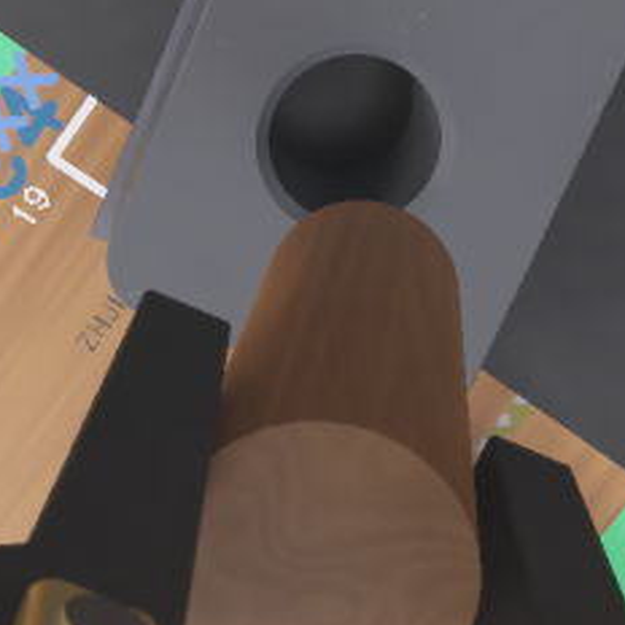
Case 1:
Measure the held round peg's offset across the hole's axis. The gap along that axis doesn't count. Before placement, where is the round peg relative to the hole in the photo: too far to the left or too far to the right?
It's too far to the left.
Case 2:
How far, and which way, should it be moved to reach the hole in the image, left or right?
4.6 mm right
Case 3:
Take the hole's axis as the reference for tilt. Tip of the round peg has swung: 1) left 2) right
2
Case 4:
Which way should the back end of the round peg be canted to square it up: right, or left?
It should be canted right.
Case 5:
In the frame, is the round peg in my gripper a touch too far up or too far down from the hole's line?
down
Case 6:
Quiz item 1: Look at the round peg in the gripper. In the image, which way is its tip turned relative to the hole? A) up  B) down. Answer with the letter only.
B
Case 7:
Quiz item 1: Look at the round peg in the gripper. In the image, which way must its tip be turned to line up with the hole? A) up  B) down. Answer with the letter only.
A
